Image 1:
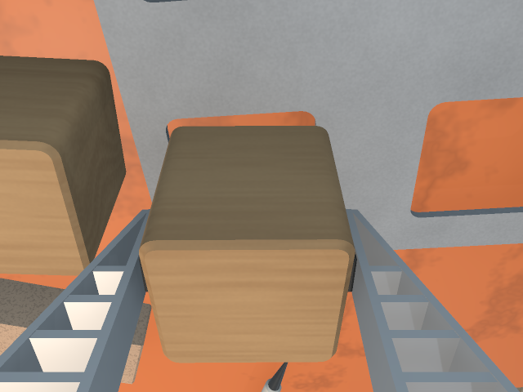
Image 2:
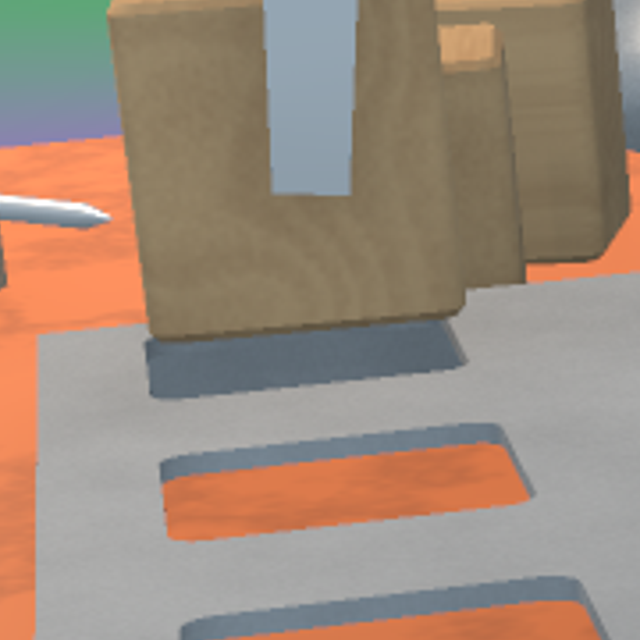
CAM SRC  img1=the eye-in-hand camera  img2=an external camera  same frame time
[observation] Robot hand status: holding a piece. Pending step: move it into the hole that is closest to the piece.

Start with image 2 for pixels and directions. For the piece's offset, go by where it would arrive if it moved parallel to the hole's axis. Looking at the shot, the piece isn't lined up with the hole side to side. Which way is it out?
Right
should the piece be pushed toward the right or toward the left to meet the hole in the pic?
toward the left
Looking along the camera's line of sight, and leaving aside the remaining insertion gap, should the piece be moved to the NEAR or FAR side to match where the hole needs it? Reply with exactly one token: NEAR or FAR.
FAR
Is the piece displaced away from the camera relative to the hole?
No
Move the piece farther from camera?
Yes
